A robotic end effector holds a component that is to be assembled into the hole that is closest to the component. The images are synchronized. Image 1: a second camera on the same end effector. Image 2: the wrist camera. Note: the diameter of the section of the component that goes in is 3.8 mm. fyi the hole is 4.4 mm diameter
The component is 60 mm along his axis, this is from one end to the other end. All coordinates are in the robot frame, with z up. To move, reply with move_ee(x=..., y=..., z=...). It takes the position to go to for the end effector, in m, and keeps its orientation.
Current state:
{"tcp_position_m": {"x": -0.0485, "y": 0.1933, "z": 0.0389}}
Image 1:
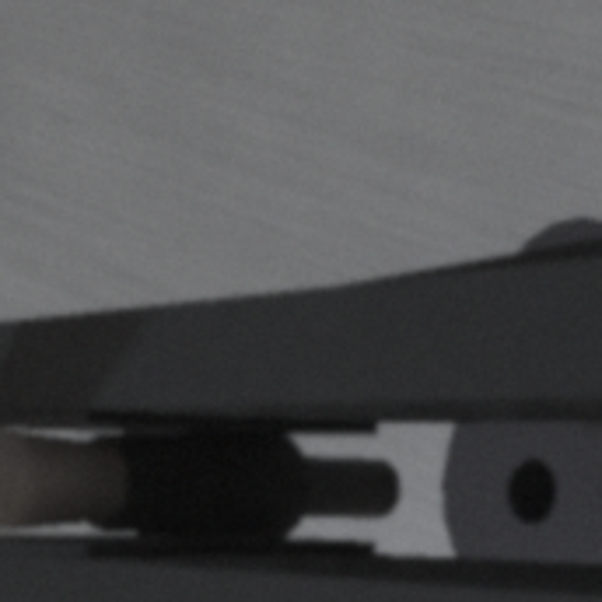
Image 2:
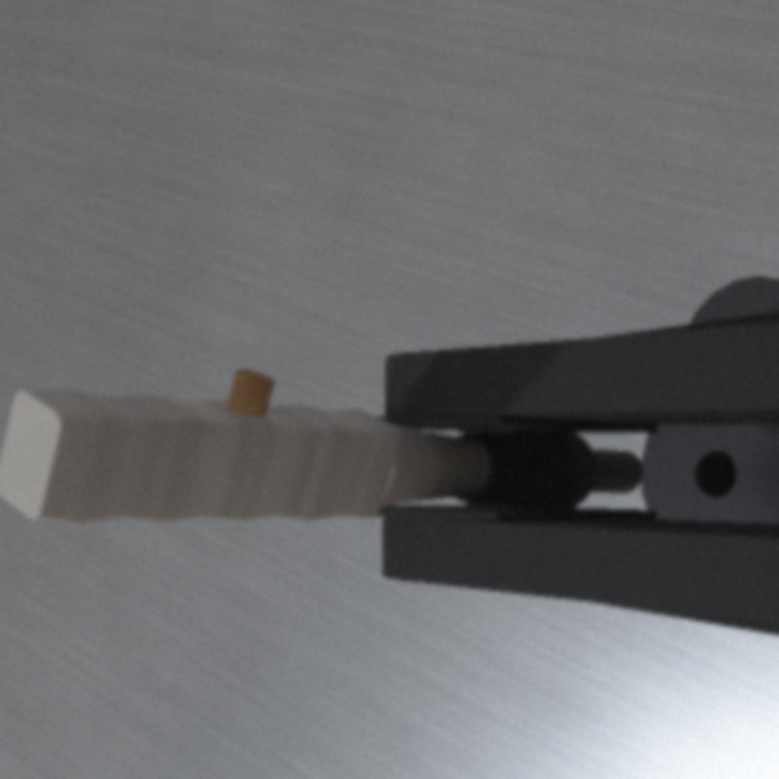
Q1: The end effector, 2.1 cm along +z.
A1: move_ee(x=-0.0485, y=0.1933, z=0.0599)
